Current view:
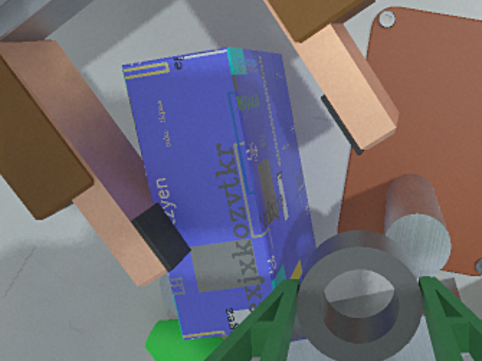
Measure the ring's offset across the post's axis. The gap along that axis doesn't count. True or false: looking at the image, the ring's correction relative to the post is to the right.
True
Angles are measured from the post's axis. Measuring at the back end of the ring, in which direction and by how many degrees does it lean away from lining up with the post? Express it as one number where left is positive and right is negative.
-4°
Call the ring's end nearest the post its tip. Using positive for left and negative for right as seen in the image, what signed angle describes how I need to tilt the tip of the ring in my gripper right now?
-4°
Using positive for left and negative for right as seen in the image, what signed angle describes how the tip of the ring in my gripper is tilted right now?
4°
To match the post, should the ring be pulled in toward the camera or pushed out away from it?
Pulled in
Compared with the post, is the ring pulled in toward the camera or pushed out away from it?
Pushed out
